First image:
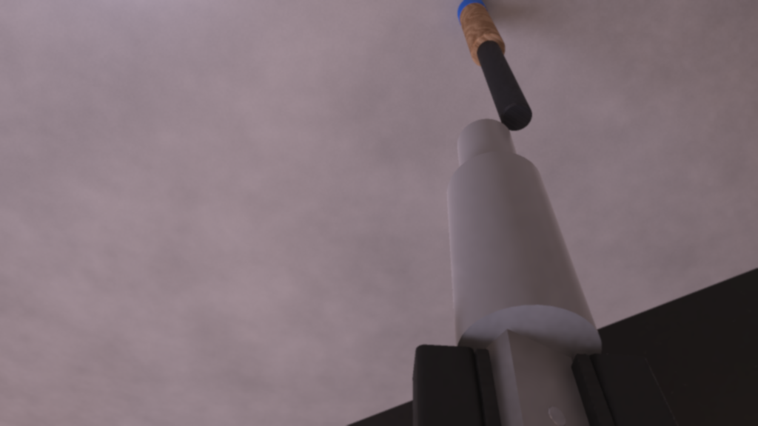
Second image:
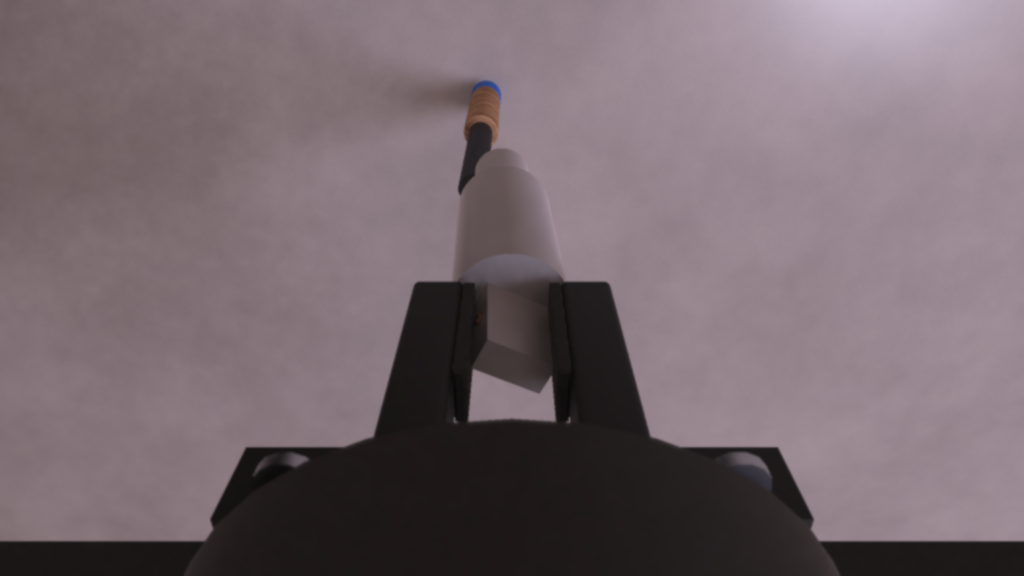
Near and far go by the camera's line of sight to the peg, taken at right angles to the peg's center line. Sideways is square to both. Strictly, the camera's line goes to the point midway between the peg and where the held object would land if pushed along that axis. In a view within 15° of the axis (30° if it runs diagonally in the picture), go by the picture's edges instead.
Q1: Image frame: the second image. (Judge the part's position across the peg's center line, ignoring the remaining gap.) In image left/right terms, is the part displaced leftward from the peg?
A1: No

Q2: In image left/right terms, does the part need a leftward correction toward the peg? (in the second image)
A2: Yes

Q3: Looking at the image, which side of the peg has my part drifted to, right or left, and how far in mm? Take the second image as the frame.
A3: Right, 7.5 mm

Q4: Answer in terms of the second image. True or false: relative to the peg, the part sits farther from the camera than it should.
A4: False

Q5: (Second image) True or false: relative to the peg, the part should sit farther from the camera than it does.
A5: True

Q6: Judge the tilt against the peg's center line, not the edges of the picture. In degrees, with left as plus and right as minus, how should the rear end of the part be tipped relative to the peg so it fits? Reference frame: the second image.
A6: +2°
